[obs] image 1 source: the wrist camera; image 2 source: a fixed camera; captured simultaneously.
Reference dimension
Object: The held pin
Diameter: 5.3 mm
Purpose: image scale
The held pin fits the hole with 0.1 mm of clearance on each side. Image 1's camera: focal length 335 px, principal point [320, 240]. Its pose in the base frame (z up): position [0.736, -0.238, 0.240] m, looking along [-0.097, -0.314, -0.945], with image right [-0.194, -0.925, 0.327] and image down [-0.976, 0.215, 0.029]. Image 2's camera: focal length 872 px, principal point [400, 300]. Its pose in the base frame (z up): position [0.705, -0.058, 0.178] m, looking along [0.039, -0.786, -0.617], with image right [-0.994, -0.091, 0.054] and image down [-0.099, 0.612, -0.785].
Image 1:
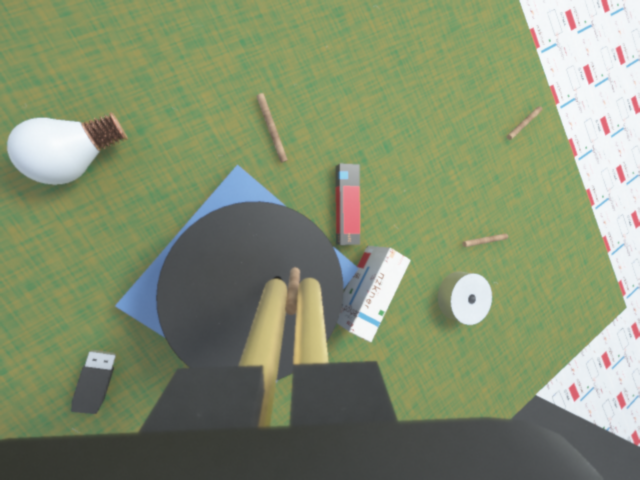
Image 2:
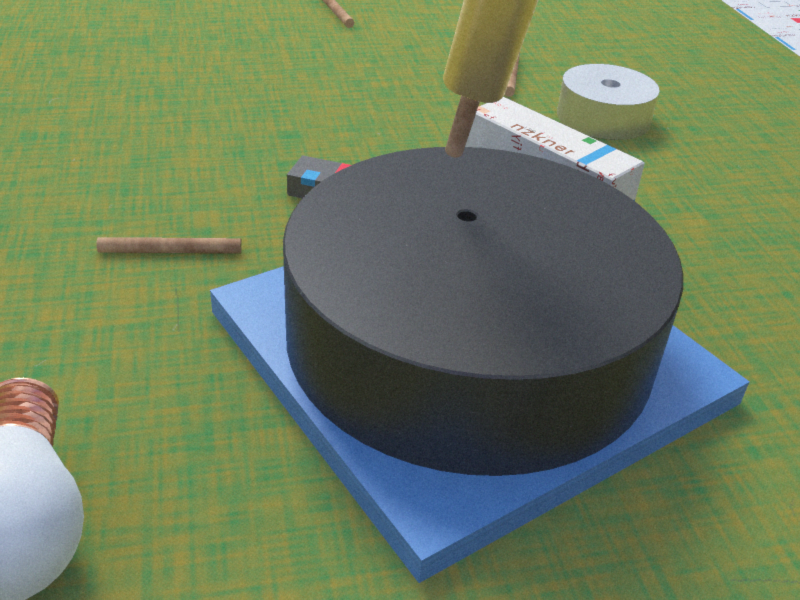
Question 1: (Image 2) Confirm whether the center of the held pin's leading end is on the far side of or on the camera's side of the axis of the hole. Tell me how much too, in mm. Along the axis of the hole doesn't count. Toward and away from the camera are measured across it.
far side, 8.0 mm
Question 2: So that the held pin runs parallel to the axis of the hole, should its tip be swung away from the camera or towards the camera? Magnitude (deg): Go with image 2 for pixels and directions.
towards, 18.6°
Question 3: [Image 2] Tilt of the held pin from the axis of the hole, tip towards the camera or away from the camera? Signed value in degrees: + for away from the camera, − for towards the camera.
18.6
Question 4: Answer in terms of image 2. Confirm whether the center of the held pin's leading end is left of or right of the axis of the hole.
left
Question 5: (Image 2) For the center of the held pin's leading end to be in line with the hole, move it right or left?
right
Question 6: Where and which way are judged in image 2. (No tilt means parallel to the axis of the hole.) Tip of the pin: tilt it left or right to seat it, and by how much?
Right by 8.4°
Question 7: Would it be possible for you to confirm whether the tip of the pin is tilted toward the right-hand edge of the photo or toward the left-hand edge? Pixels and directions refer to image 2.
It is tilted toward the left-hand edge.
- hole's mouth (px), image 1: [277, 281]
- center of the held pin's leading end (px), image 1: [295, 272]
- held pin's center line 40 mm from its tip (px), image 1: [292, 301]
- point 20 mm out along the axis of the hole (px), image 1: [284, 286]
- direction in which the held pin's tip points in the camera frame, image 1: [-0.04, -0.23, 0.97]
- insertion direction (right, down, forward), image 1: [-0.33, -0.03, 0.94]
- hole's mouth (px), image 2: [467, 215]
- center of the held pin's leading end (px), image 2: [454, 150]
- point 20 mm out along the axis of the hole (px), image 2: [474, 153]
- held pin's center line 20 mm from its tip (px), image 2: [470, 99]
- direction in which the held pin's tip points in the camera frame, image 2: [-0.16, 0.53, 0.83]
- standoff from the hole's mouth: 16.0 mm
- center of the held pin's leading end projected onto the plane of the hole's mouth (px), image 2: [449, 198]
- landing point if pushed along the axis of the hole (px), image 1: [288, 268]
